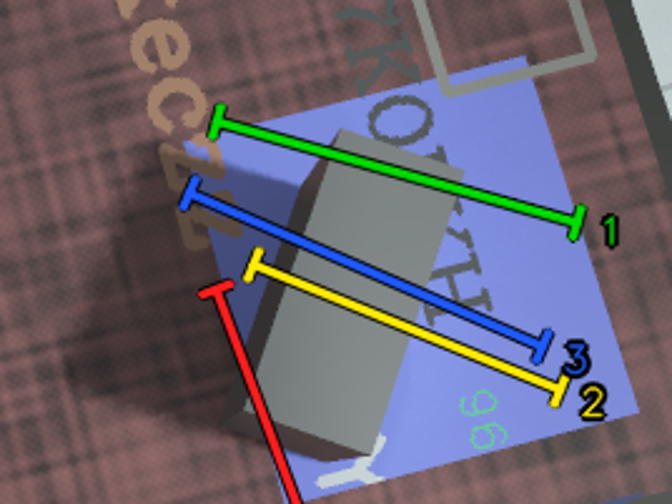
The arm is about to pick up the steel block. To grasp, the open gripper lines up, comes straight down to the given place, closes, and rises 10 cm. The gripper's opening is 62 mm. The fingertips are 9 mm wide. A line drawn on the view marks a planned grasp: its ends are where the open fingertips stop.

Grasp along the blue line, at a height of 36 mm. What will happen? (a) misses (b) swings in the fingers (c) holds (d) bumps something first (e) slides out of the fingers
a
